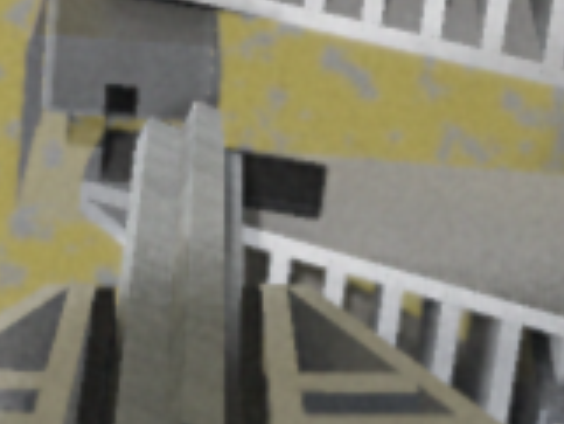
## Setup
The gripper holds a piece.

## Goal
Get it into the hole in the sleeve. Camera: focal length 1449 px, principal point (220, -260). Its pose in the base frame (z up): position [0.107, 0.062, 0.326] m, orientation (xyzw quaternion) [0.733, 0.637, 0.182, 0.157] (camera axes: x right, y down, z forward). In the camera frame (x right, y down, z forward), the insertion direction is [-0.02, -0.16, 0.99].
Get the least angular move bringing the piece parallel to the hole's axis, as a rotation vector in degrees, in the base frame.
[-1, -2, 0]
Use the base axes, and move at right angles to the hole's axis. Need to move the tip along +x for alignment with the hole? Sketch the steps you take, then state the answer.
Move right ≈ -5.6 mm, along [0.19, 0.98, 0.07]
Move to the far side ≈ -0.4 mm, along [0.93, -0.20, 0.31]
x: -5.6 × 0.19 + -0.4 × 0.93 = -1.4 mm
=> no
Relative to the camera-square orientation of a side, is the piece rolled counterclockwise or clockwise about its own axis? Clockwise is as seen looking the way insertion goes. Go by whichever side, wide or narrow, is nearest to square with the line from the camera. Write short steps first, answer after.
Across its tip, its midline runs from (142, 129) to (234, 168)
Square to the camera, that would run from (138, 146) to (239, 151)
So it's rolled about 22° clockwise
=> clockwise
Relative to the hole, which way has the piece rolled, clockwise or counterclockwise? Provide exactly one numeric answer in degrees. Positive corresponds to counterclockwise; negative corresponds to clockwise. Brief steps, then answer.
Across its tip, its midline runs from (142, 129) to (234, 168)
Matched to the hole, that would run from (138, 144) to (238, 152)
So it's rolled about 20° clockwise
=> -20
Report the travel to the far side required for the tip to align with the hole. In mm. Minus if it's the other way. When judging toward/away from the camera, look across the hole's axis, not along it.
-0.4
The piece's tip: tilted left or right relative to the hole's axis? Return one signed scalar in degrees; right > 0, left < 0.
1
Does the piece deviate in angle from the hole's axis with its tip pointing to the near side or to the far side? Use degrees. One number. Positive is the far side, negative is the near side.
-2
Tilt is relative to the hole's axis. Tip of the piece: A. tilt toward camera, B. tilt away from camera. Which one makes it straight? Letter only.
B
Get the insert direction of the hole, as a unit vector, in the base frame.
[0.32, 0.01, -0.95]
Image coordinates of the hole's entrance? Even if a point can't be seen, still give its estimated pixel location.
(118, 133)
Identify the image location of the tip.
(188, 148)
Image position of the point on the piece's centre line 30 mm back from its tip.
(177, 391)
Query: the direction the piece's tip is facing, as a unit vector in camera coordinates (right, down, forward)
[0.00, -0.19, 0.98]
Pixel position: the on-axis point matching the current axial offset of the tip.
(117, 139)
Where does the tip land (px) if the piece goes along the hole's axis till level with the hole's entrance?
(188, 142)
